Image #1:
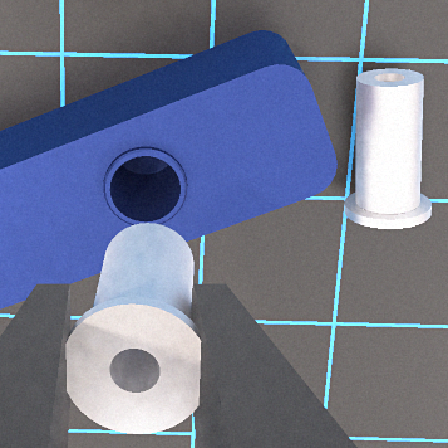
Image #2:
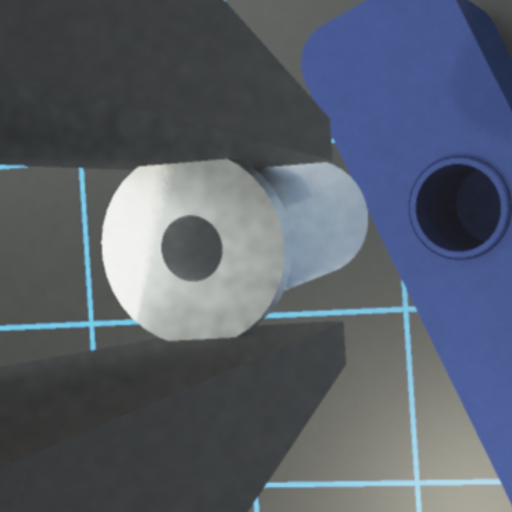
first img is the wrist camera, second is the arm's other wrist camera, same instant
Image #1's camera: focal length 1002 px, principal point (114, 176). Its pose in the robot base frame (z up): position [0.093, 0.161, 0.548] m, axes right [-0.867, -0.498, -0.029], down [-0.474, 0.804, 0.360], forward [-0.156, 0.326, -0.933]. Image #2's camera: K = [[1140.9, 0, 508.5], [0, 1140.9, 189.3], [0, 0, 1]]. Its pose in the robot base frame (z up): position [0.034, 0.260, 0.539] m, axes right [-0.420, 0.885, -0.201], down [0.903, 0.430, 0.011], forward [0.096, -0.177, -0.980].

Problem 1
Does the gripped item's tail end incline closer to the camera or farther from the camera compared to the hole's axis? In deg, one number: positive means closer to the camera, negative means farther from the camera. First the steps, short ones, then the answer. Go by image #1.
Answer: If it were straight, the gripped item would be seen about 26° from end-on
It's seen about 26° from end-on
Its tail end leans 26 - 26 = 0°
Answer: 0
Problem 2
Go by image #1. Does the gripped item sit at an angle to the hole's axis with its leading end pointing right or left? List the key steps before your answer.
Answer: Leading end at (148, 264)
30 mm back along its center line: (134, 370)
If it were straight, that would be at (149, 373)
The difference has a component of 14.6 px left
At about 8.21 px/mm, that's 14.6 / 8.21 = 1.8 mm
Its tail end leans asin(1.8 / 30) = 3° that way, so its leading end points right
Answer: Right
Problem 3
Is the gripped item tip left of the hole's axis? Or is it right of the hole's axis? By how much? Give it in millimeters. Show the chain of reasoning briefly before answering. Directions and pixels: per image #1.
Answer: Leading end at (148, 264), hole at (145, 189)
Gap along the axis ≈ 45.3 mm
Pushed straight in, it lands at (148, 159)
Its miss has a component of 2.9 px right
Scale that way ≈ 5.18 px/mm
Offset = 2.9 / 5.18 = 0.6 mm
Answer: 0.6 mm right
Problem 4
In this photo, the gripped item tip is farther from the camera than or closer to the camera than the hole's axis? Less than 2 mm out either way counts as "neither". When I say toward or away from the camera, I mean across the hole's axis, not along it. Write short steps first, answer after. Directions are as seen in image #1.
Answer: Image #1: leading end at (148, 264), hole at (145, 189)
Image #2: leading end at (313, 217), hole at (458, 207)
Let g be the gap along the axis, d the offset away from image #1's camera, and s the offset to the right in image #1
s ≈ 0.6 mm
In image #1 it looks 11.2 mm out along the axis: 0.37 g + 0.93 d = 11.2
In image #2 it looks 17.0 mm out along the axis: 0.25 g - 0.97 d - 0.01 s = 17.0
Solving: g = 45.1 mm, d = -5.9 mm
Answer: Closer
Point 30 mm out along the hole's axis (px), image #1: (145, 256)
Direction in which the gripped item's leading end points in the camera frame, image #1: [0.09, -0.35, 0.93]
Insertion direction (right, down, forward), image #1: [0.03, -0.36, 0.93]
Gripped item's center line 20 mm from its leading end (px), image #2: (239, 236)
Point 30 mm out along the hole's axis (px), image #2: (401, 213)
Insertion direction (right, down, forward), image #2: [0.20, -0.01, 0.98]
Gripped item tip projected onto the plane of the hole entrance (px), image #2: (420, 207)
